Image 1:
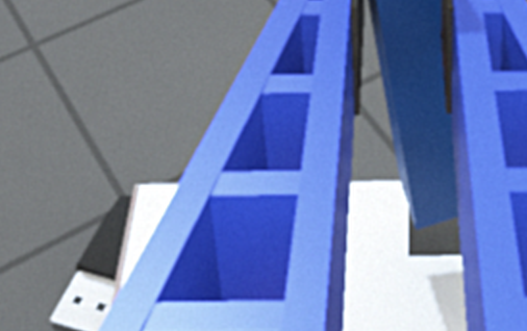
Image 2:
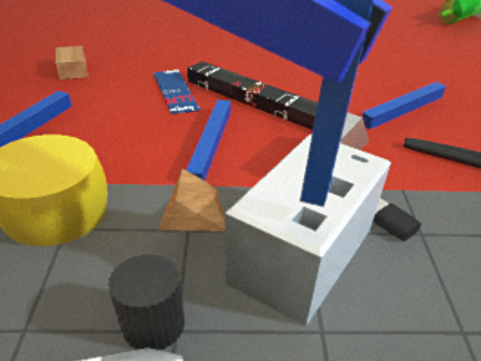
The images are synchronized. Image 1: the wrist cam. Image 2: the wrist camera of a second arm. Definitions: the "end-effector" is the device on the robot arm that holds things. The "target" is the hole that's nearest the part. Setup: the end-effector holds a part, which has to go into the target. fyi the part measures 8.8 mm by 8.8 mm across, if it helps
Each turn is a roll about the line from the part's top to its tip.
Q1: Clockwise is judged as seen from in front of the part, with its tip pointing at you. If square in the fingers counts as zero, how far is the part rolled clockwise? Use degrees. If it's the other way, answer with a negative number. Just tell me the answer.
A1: +16
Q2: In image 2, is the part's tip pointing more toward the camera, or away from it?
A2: away
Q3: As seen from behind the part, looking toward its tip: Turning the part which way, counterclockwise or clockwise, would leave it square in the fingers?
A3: clockwise
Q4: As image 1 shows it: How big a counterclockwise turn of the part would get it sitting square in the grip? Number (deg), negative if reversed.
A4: -16
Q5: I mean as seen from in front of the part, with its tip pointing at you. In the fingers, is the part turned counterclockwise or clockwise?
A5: clockwise
